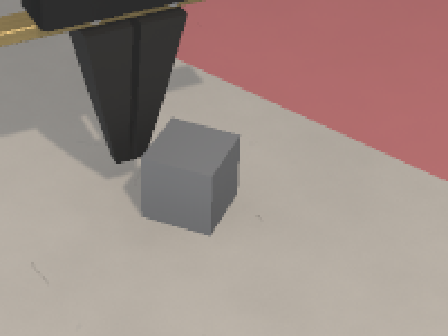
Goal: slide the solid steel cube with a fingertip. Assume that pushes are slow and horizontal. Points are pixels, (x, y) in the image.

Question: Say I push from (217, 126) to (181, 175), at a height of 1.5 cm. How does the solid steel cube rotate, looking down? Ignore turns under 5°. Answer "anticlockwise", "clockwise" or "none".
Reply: anticlockwise
